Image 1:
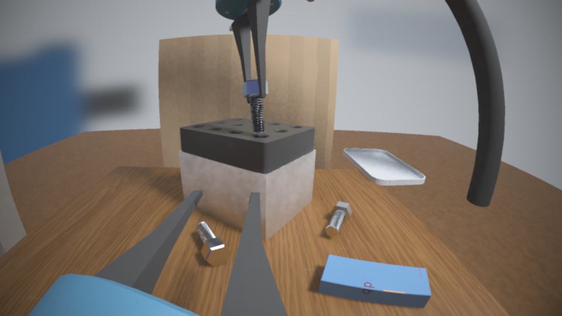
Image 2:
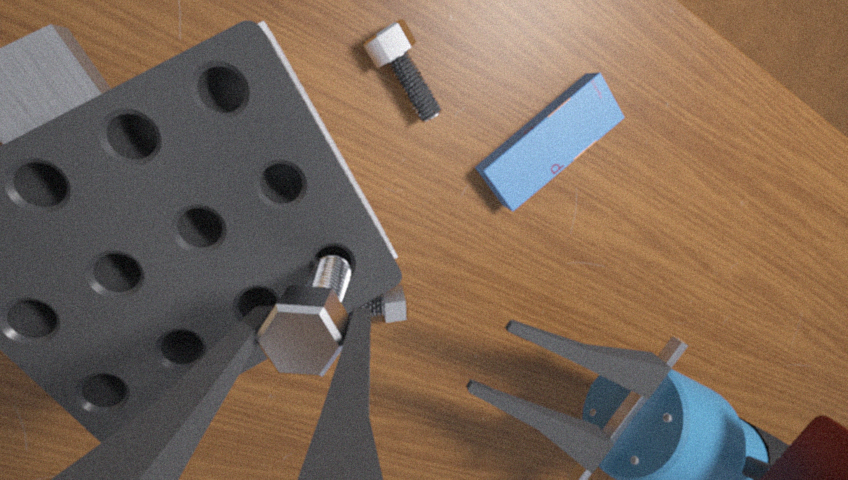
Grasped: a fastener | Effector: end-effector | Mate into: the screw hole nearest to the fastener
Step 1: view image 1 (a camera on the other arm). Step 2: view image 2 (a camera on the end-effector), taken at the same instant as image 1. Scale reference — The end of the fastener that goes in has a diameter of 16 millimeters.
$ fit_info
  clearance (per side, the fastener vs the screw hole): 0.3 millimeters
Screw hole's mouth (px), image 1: x=260, y=135
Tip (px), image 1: x=259, y=133
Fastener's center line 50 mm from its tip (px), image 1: x=255, y=88
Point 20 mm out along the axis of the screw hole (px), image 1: x=260, y=118
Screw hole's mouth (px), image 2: x=332, y=264
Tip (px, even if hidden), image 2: x=333, y=271
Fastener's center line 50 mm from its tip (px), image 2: x=305, y=330
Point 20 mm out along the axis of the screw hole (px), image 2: x=335, y=282
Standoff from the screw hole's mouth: 3.4 mm
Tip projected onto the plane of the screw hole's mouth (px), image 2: x=332, y=268
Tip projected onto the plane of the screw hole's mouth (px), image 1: x=259, y=136
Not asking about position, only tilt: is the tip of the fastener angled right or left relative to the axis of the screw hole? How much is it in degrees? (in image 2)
Right, 13°
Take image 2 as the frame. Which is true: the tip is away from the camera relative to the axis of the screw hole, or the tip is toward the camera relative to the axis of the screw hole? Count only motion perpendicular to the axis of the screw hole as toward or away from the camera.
Away
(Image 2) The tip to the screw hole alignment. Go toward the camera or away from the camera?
Toward
